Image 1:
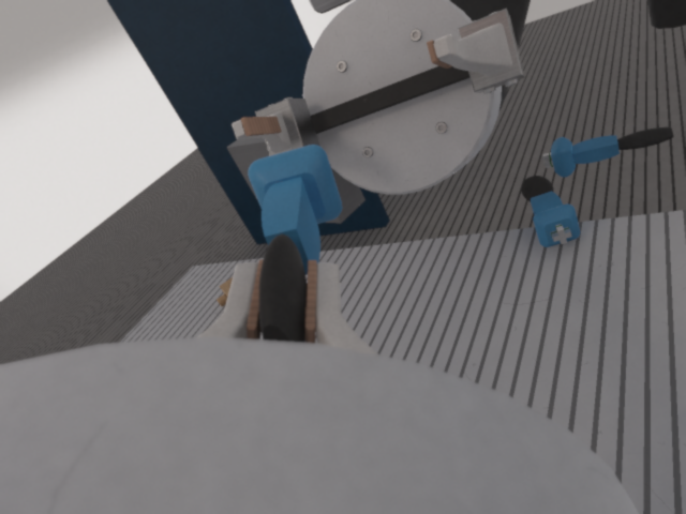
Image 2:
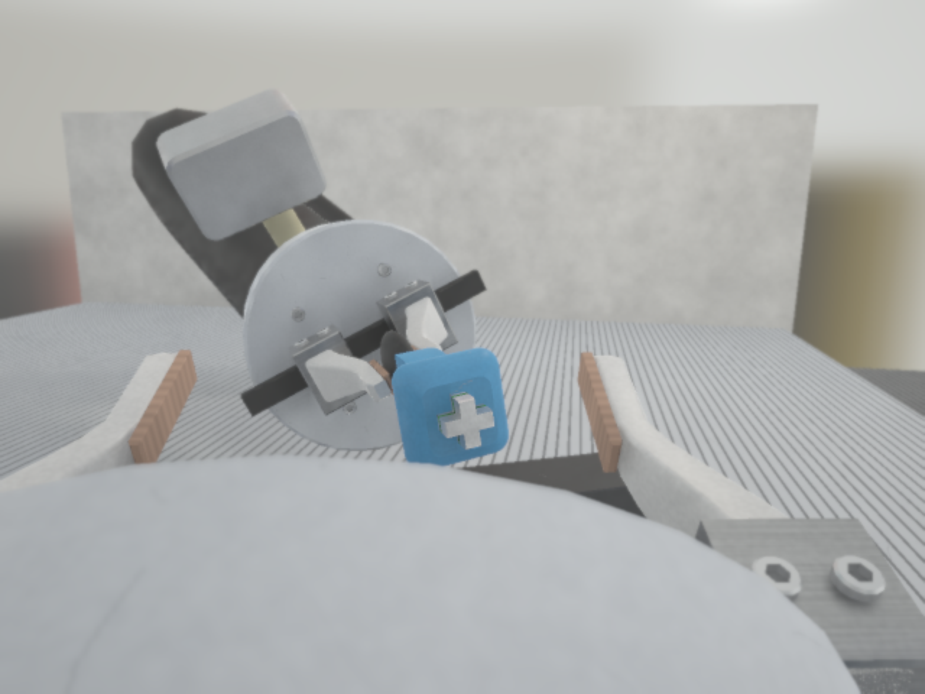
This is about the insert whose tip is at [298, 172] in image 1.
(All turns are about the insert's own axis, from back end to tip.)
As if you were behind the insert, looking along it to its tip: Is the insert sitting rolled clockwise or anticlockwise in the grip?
anticlockwise
